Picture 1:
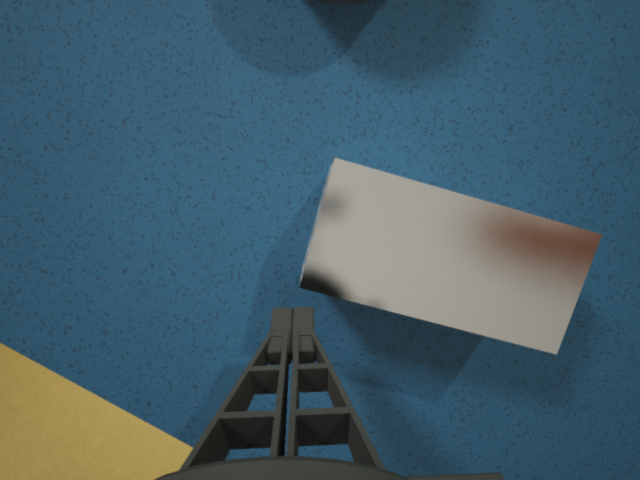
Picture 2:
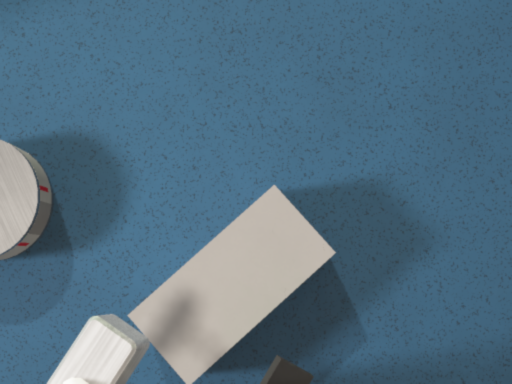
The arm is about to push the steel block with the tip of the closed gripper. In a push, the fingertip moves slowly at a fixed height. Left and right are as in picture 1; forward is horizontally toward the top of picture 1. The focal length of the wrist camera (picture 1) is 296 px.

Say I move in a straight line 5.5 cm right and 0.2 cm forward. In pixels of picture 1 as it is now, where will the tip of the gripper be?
[409, 307]

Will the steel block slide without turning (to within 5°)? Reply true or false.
true
